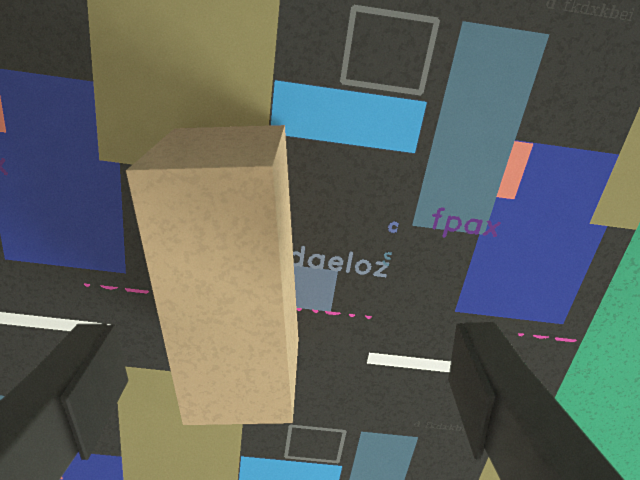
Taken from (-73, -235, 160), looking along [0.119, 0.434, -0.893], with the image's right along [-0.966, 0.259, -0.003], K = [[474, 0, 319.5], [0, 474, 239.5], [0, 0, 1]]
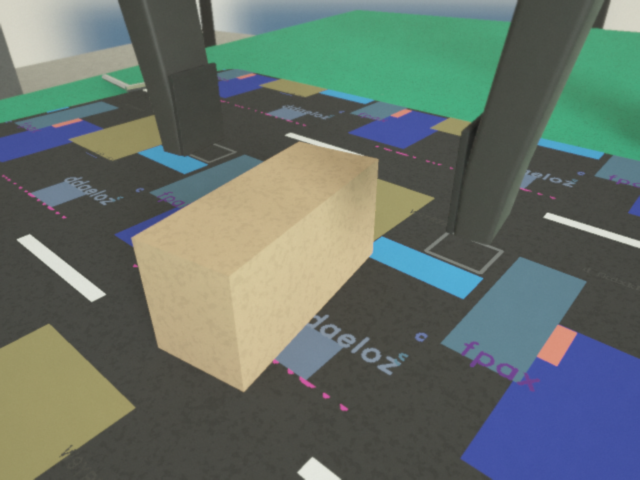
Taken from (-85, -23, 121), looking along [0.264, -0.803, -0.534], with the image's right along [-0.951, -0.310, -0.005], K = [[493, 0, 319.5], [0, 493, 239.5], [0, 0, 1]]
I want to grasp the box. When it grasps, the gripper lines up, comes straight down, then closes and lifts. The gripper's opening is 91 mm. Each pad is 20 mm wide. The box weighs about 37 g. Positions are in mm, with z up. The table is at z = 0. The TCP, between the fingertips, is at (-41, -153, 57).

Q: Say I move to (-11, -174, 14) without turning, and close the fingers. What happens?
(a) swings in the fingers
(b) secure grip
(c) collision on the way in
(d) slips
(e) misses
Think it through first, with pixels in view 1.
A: Open fingertips: (63, 244) and (326, 243)
Their height above the table: 14 mm
Way in: clear.
The fingers overlap it by 30 mm from their tips.
Width at the pads: 36 mm
Once gripped, the pads press on it head-on.
Weight: about 37 g
Center of mass: (233, 275), 8 mm horizontally from the middle of where it's gripped
The pads can hold that.
Answer: b

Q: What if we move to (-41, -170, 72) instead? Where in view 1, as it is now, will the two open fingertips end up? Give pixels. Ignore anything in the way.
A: (67, 341) and (457, 340)
